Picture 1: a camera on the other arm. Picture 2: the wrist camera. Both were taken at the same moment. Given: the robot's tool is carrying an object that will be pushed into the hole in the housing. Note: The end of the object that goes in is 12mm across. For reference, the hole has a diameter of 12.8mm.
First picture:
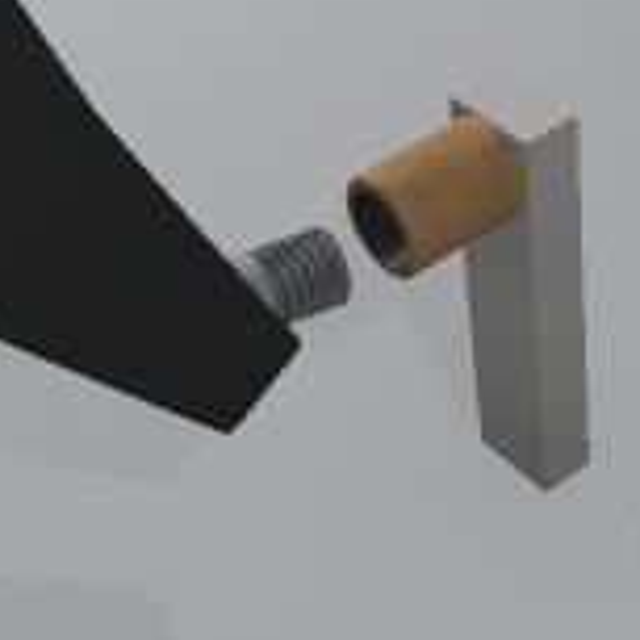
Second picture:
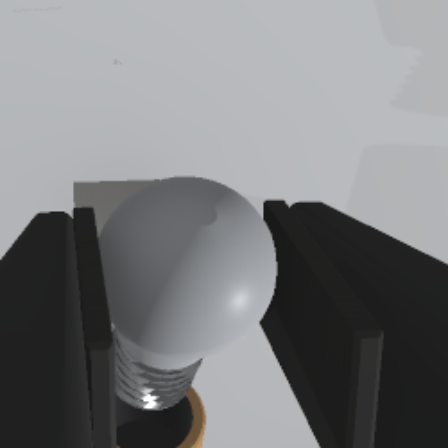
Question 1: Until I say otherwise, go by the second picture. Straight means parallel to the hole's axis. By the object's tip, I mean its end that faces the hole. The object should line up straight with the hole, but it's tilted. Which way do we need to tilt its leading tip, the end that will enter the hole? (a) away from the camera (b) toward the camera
b
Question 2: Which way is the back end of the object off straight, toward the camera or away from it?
Toward the camera, by 5°.
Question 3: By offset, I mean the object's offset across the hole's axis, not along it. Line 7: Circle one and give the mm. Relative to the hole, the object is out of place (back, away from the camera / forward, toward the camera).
Back, away from the camera, 1.2 mm
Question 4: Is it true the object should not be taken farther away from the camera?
Yes
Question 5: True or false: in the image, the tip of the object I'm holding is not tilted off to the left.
False
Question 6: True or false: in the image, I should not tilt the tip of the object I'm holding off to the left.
True
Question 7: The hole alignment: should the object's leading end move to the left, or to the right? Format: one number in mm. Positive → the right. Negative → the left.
0.2
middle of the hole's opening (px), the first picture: (379, 229)
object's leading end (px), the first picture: (331, 265)
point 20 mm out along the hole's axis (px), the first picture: (264, 296)
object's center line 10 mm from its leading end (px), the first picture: (268, 288)
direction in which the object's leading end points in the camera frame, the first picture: [0.77, -0.31, 0.56]
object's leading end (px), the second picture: (148, 371)
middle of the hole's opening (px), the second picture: (146, 414)
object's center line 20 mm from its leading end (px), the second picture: (176, 291)
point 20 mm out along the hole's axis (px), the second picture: (153, 329)
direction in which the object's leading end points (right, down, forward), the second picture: [-0.11, 0.55, 0.83]
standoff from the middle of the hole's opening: 8.8 mm
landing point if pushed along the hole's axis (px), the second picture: (145, 406)
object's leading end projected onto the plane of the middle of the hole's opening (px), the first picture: (380, 236)
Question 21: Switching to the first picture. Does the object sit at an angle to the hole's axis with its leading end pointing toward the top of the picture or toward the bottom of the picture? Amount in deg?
9° down
